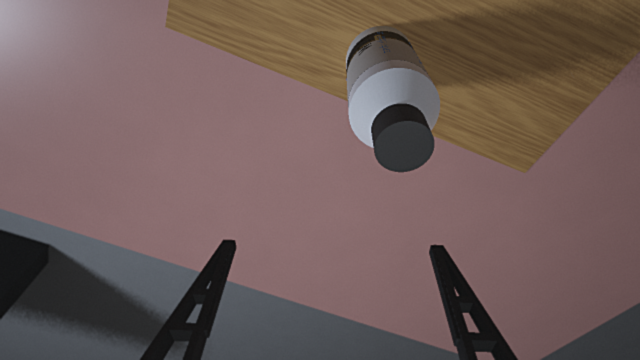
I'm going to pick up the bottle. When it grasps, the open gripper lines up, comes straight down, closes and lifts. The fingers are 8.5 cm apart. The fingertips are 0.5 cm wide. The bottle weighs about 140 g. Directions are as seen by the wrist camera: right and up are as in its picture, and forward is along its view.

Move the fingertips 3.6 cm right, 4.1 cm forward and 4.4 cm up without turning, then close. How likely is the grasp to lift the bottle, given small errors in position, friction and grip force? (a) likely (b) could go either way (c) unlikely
c
